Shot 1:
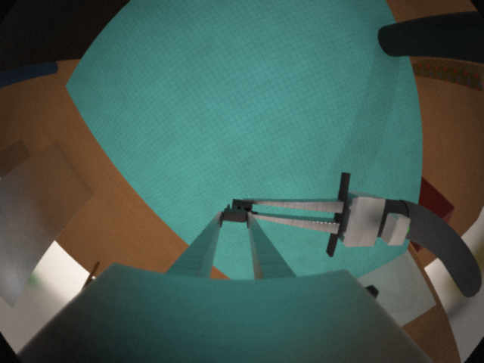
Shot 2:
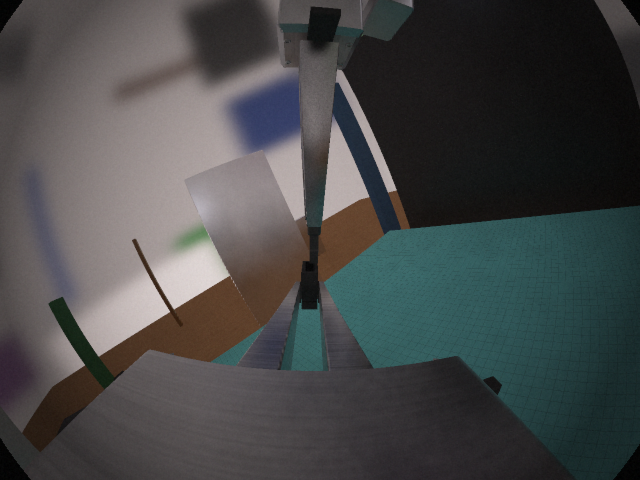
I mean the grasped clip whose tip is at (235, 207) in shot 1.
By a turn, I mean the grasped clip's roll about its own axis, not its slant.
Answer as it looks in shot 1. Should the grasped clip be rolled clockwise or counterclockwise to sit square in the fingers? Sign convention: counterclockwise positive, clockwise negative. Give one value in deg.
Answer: 5.1
